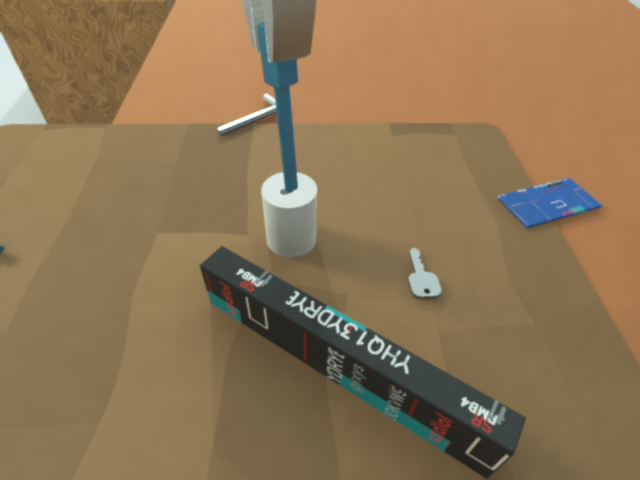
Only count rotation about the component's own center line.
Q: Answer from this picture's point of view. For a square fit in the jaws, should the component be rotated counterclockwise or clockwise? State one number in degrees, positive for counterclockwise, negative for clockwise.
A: -15

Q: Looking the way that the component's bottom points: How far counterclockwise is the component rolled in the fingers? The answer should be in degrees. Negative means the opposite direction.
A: 15

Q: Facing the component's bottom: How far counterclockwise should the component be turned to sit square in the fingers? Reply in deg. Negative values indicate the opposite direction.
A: 15
